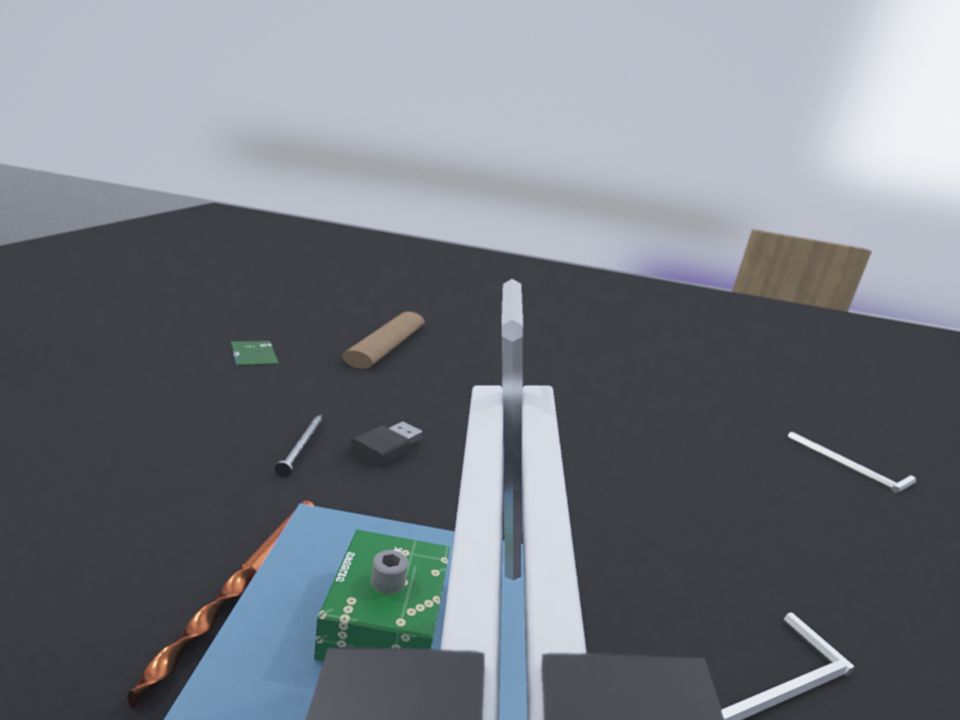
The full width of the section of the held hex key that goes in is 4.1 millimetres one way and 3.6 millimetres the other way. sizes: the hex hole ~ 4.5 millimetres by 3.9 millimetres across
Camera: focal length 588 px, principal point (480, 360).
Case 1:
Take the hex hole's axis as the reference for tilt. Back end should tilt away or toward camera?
away
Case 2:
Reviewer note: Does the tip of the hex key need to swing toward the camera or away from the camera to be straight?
The tip needs to swing 5° toward the camera.
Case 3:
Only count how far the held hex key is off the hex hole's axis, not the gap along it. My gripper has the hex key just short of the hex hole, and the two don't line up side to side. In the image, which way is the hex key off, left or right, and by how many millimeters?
Right, 27 mm
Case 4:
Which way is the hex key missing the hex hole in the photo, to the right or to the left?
It's missing it to the right.
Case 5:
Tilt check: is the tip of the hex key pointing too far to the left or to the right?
right
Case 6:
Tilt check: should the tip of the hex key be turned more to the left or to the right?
left
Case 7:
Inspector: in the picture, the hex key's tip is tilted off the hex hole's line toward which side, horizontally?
Right
